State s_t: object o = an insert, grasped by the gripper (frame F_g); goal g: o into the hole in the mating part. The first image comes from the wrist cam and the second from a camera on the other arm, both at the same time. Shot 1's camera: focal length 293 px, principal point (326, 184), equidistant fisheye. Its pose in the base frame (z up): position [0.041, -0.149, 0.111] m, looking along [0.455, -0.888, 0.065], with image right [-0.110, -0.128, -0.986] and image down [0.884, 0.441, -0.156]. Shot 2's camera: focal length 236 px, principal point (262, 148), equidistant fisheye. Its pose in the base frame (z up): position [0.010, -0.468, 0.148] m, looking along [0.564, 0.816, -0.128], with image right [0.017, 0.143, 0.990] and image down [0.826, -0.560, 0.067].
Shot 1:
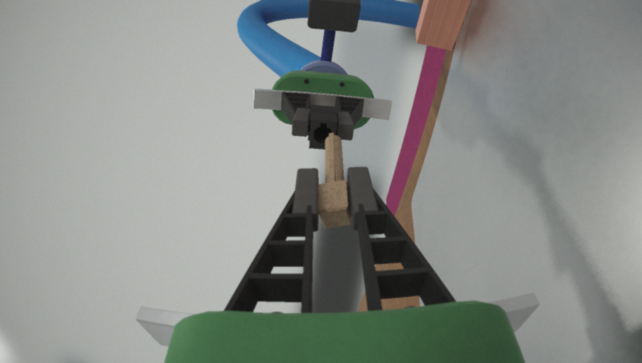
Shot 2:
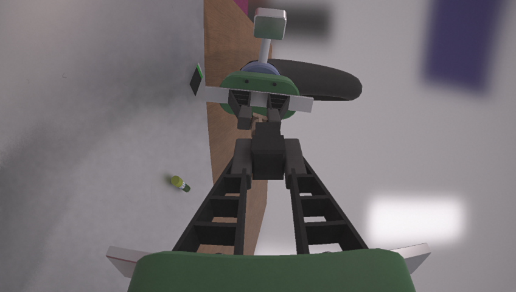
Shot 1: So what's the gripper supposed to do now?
Tilt the insert's back end 18.4° to the near side, pivoting on its tip. Roll it 18.2° clockwise, as seen from its back end. Move the insert 6 mm left and 3 mm to the near side. Then push it straight in.

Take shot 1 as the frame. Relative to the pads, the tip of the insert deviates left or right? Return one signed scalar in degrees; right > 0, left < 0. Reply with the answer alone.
1.1
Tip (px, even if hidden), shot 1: (333, 141)
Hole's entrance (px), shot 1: (323, 135)
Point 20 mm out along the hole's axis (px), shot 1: (323, 145)
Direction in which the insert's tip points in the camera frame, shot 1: [0.00, -0.72, 0.70]
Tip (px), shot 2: (257, 134)
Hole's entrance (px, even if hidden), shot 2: (267, 134)
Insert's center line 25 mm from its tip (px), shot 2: (257, 128)
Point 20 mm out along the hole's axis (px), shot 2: (266, 121)
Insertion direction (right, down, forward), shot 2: [0.00, 0.56, -0.83]
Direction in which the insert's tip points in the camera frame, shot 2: [0.02, 0.27, -0.96]
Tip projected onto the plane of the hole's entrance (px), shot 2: (257, 137)
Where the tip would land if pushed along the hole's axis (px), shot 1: (333, 139)
